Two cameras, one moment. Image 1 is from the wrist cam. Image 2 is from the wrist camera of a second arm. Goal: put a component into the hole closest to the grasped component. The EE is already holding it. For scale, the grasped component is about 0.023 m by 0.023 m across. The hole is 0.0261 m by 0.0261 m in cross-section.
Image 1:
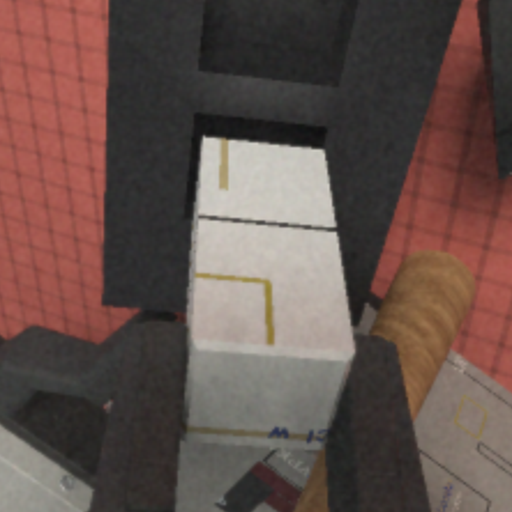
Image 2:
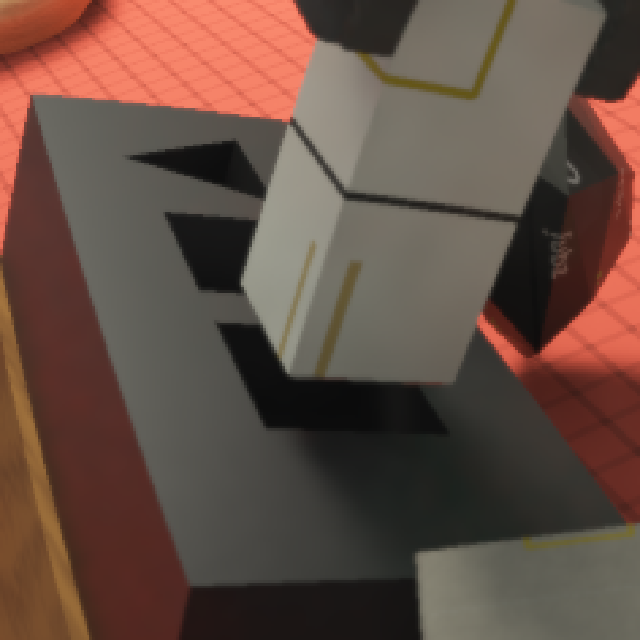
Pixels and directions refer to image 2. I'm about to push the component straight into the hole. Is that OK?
Yes. It's lined up and straight, so push it straight in.

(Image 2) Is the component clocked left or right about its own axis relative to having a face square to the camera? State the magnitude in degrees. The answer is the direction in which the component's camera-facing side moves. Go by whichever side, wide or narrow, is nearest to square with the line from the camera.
27° right

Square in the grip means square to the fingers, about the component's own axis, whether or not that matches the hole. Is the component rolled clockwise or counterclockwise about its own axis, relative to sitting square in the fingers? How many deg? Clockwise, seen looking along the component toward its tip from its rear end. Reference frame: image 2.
1° clockwise
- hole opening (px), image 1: (252, 174)
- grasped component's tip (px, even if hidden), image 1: (255, 189)
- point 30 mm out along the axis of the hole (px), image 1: (255, 272)
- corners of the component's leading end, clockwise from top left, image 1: (207, 139), (317, 150), (298, 235), (197, 225)
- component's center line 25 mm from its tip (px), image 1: (258, 274)
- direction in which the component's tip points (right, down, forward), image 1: [-0.02, -0.65, 0.76]
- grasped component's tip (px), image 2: (342, 337)
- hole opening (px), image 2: (329, 376)
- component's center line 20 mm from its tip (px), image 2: (388, 203)
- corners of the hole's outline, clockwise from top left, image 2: (214, 321), (384, 332), (451, 435), (265, 429)
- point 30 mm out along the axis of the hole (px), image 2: (398, 174)
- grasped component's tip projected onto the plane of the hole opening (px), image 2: (330, 374)
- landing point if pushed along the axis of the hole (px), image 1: (254, 173)
